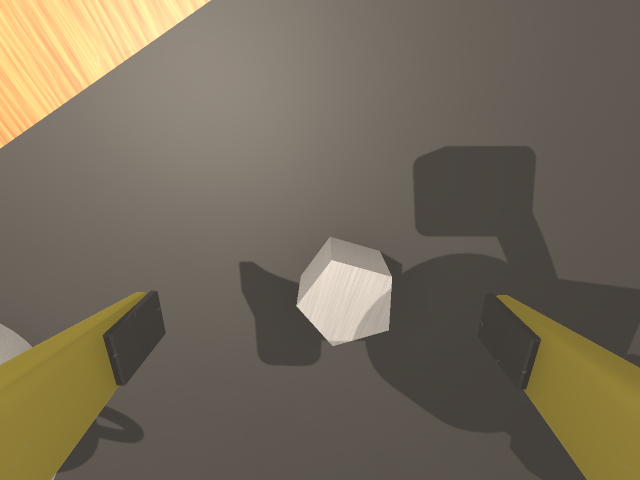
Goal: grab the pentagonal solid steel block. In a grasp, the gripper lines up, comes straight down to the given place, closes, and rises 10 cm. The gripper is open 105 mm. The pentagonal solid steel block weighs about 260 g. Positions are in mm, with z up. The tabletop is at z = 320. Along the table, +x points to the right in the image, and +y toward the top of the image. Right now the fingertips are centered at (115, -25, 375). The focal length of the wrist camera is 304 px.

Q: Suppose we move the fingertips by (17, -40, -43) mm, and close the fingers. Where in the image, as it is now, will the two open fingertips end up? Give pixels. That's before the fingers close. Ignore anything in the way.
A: (252, 332) and (459, 334)

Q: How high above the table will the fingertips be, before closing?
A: 11 mm

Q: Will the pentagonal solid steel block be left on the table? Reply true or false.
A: true

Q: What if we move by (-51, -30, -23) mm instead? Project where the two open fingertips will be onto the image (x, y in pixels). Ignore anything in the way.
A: (83, 340) and (324, 342)

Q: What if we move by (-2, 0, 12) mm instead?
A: (133, 334) and (493, 337)

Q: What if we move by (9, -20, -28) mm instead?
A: (221, 315) and (460, 317)
